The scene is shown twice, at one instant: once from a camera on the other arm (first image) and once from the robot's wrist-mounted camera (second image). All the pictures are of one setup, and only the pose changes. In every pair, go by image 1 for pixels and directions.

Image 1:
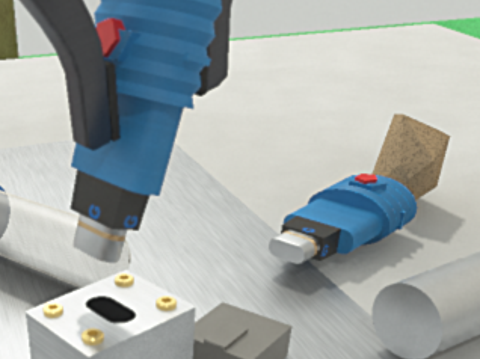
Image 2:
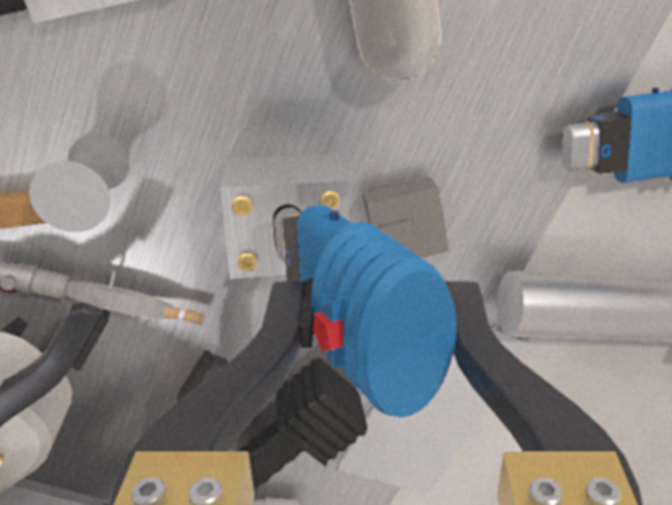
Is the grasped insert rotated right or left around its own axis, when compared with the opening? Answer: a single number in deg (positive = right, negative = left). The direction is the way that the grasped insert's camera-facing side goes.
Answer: 0
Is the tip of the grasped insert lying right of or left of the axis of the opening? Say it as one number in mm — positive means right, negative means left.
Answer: -3.5
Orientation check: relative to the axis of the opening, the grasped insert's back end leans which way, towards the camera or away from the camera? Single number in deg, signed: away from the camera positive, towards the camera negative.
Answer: 12
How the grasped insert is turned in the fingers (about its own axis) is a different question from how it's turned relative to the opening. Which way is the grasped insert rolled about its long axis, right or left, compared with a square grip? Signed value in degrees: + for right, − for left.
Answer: 0
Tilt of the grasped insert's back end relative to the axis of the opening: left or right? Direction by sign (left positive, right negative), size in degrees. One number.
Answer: -15
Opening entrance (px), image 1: (110, 309)

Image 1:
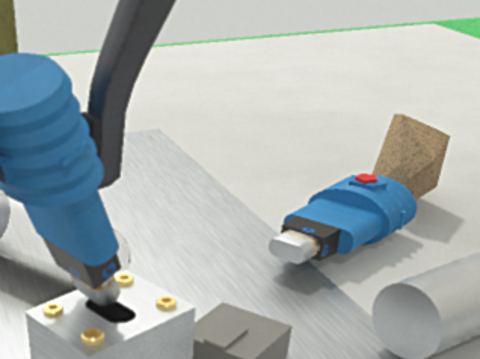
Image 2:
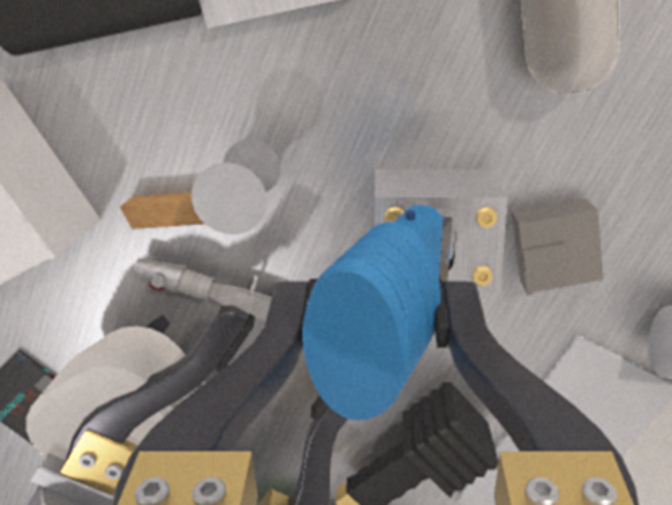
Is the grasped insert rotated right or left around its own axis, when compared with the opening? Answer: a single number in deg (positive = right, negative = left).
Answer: -1
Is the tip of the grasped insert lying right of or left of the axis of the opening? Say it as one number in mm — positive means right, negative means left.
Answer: -2.9
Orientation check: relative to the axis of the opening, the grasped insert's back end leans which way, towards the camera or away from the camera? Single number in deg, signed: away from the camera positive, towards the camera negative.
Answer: -14
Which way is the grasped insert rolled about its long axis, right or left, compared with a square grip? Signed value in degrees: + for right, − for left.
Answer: -1
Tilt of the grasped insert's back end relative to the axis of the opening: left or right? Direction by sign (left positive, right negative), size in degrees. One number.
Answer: 16
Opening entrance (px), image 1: (110, 309)
